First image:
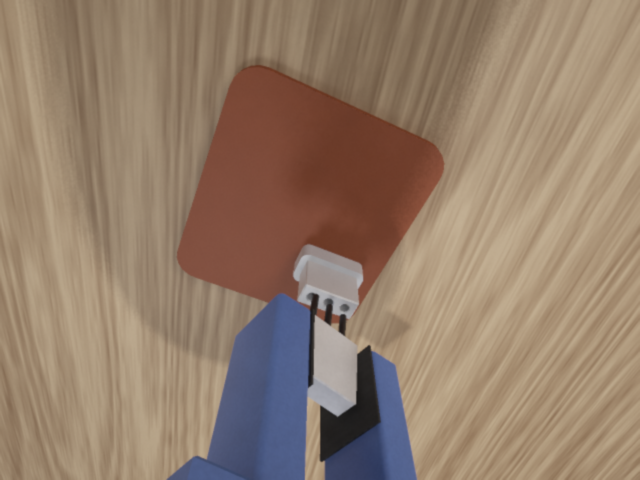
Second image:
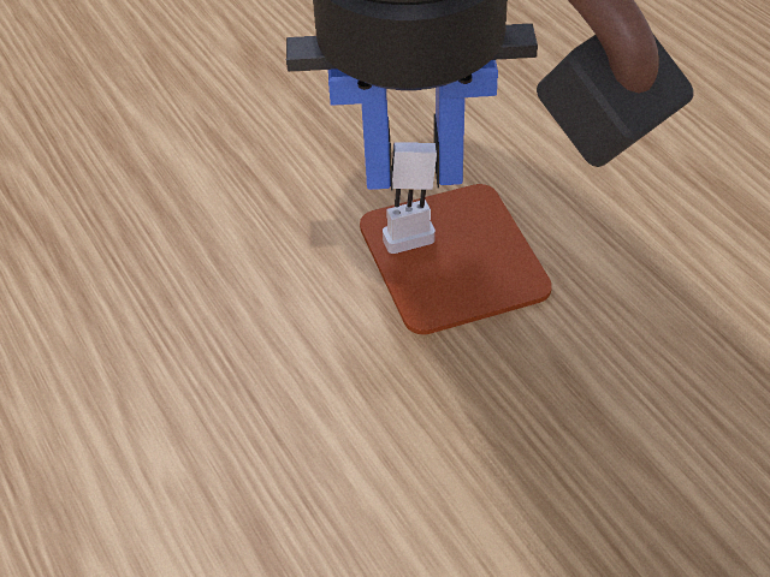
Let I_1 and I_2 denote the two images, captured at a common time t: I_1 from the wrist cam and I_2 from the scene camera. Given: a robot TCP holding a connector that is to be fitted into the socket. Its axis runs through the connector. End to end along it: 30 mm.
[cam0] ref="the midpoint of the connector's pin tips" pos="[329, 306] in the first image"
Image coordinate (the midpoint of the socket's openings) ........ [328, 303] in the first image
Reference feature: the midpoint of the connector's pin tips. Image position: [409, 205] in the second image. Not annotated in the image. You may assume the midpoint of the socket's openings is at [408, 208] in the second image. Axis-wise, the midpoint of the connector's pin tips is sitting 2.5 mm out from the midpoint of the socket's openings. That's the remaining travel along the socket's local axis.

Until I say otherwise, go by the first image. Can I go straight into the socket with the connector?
No. Tilt the connector's rear end 4 degrees right, pivoting on its leading end. Roll it 16 degrees counterclockwise, as seen from its rear end. Shift the connector 0.8 mm away from the camera. Then slide it straight in.

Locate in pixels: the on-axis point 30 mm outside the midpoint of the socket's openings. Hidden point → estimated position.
[327, 388]

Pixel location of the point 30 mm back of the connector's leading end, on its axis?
[319, 391]

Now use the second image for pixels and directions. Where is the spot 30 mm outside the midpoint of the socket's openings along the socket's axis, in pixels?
[408, 153]

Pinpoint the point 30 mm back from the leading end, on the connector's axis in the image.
[415, 148]

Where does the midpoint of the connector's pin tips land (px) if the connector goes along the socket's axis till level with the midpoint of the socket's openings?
[409, 210]

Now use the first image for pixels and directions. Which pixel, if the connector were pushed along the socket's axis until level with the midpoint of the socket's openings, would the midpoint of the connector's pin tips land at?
[329, 300]

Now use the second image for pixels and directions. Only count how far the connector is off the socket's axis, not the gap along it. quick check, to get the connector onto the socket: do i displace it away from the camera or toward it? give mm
away from the camera, 0.8 mm

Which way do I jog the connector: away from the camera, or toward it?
away
